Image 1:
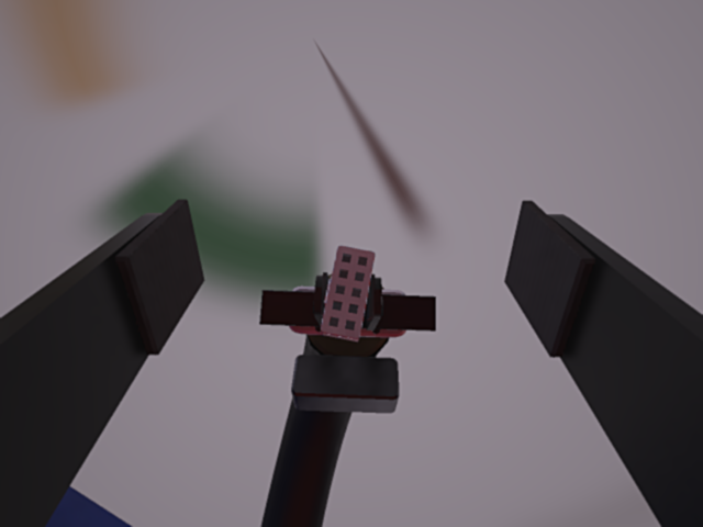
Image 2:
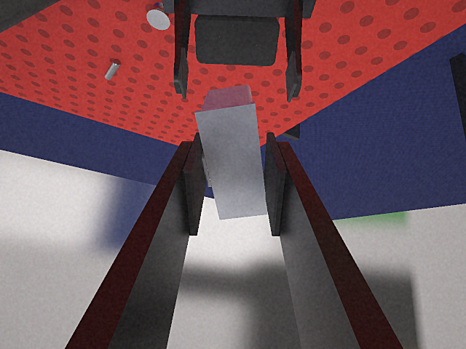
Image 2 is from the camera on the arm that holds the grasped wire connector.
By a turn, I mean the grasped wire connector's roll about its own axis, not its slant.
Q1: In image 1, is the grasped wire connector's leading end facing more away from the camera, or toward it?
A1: toward

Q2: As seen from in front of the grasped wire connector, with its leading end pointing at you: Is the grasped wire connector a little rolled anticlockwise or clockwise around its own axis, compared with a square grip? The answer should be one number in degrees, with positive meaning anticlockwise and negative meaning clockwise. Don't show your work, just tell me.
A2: -9

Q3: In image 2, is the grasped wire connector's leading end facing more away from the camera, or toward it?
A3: away
